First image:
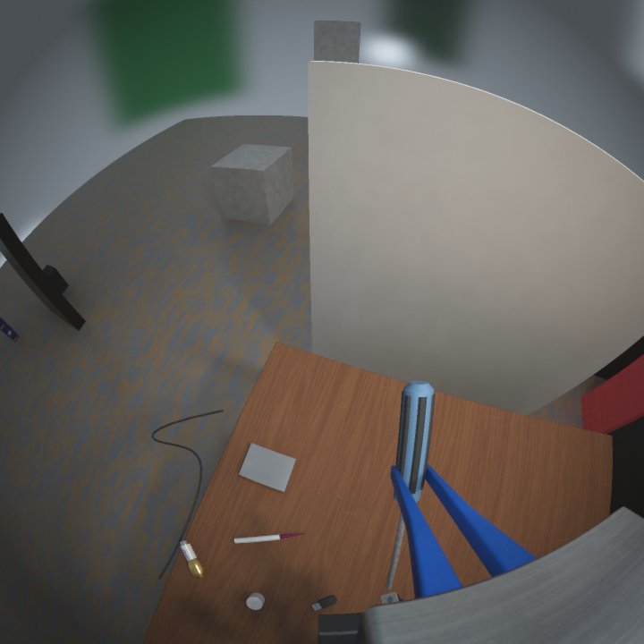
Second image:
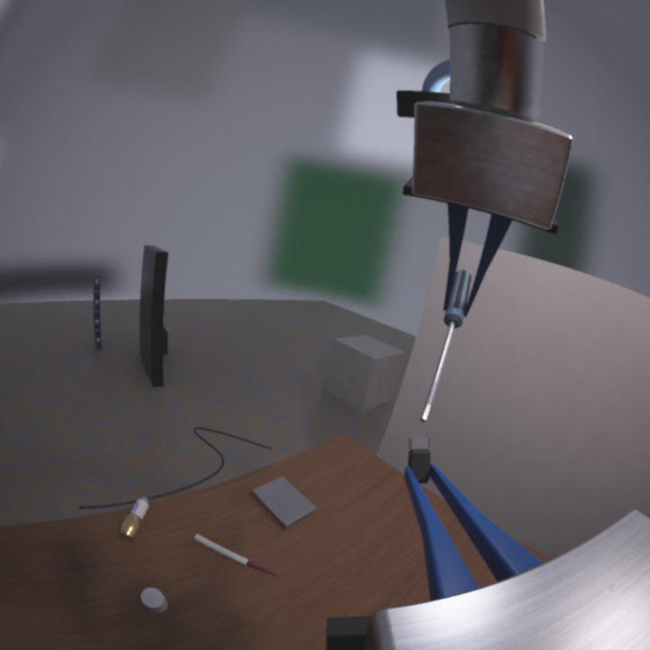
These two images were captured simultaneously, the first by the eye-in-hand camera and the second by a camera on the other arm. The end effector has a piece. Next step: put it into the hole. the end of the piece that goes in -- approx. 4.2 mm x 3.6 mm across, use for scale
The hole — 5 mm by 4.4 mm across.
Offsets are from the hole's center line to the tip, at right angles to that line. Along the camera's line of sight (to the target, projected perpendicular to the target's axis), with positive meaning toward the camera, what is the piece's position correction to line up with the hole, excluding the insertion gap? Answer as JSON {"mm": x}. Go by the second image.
{"mm": 7.9}
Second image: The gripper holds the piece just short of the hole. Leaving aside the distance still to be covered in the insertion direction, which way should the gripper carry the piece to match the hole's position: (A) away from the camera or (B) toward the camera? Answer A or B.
B
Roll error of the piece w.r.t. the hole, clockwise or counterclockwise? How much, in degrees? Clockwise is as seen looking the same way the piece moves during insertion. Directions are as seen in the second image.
Unclear from this view: somewhere between 19° clockwise and 25° counterclockwise. I'd look again from closer, or from another side.
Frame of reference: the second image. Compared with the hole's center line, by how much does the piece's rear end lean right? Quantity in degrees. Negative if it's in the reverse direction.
+17
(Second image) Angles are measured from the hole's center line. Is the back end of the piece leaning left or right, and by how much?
Right, 17°
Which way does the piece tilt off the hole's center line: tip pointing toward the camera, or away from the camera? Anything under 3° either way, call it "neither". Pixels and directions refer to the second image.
toward
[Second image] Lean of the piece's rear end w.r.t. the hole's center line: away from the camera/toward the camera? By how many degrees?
away, 25°
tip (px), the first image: [388, 587]
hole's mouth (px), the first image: [389, 599]
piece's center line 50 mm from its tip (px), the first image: [399, 539]
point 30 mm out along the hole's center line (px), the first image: [381, 593]
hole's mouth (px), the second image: [419, 437]
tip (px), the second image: [422, 420]
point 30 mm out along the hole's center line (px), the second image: [420, 381]
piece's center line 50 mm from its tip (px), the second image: [444, 354]
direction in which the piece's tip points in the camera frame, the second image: [-0.47, 0.66, -0.58]
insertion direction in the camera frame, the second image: [-0.07, 0.93, -0.37]
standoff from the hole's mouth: 9.5 mm
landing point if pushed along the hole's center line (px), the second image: [422, 437]
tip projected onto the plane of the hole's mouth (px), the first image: [390, 589]
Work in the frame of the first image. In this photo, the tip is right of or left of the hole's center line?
right
